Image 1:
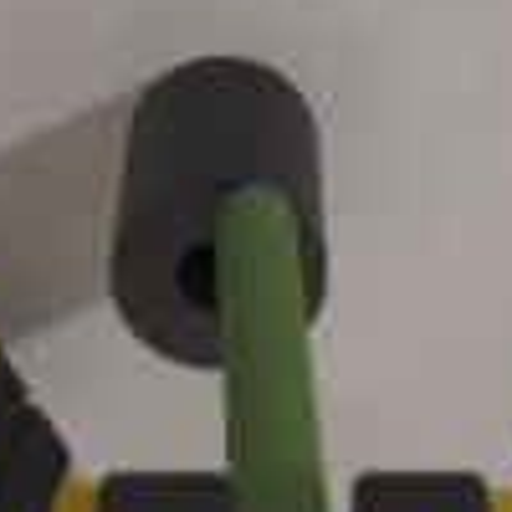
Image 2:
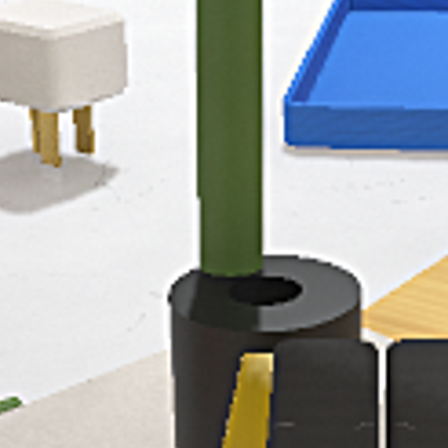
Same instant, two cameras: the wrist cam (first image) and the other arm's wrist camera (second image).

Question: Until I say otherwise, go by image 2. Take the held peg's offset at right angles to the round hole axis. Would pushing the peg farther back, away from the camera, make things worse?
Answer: Yes
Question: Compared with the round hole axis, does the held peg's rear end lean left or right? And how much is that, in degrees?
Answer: 1.4° right
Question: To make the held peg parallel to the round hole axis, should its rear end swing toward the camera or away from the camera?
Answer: toward
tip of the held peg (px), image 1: (254, 219)
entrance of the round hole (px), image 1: (218, 277)
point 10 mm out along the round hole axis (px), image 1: (216, 336)
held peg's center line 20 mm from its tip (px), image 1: (264, 340)
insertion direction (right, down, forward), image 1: [0.00, -0.46, 0.89]
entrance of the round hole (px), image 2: (265, 290)
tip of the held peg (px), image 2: (231, 264)
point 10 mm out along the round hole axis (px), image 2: (262, 193)
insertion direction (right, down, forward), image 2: [0.00, 0.94, 0.33]
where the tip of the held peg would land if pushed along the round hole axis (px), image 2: (231, 269)
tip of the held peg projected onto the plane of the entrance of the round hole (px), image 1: (254, 216)
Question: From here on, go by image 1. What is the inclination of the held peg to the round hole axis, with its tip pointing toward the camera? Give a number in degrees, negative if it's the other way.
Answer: 0.2
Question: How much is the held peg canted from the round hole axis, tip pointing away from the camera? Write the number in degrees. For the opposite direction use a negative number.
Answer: -0.2
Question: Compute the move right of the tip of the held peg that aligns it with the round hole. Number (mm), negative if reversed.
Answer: -2.9
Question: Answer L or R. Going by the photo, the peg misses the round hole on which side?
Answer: R
